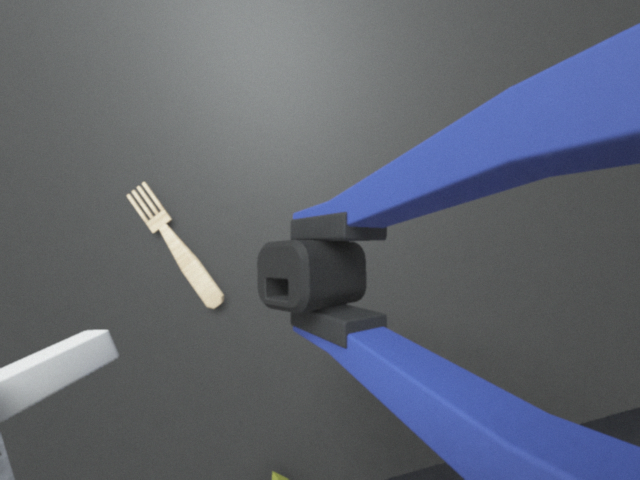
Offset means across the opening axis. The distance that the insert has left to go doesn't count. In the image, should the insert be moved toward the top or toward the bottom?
Top
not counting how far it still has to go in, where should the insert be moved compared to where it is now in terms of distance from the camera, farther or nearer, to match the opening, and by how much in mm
farther, 1.3 mm
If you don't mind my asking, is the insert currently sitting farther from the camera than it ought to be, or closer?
closer
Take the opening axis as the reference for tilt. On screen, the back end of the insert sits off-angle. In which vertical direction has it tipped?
Down
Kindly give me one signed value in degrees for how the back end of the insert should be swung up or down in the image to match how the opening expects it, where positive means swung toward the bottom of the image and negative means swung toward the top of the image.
-19°
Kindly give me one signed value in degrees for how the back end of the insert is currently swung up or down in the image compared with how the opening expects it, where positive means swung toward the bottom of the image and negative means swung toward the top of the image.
+19°
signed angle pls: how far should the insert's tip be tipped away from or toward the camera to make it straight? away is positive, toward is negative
-9°
